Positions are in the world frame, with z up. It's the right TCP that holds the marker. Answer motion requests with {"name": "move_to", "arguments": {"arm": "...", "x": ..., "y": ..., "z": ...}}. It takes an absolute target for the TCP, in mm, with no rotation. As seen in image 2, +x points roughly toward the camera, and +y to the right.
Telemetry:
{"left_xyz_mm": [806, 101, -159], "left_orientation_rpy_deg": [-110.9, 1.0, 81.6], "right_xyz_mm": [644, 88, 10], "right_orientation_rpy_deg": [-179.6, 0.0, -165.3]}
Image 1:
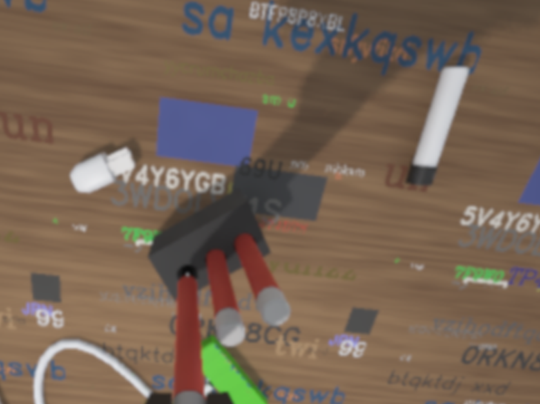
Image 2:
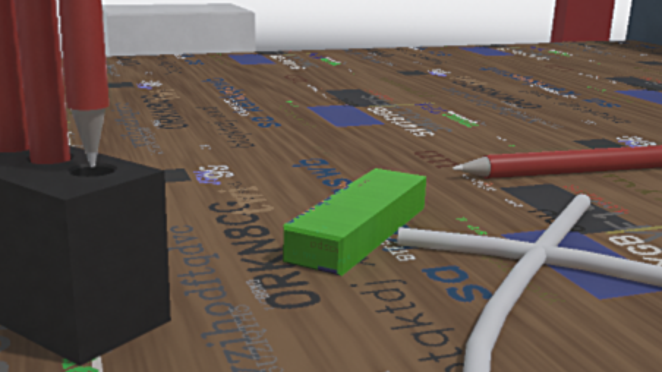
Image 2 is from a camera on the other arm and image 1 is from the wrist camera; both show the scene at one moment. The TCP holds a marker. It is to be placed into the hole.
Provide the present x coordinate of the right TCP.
644 mm
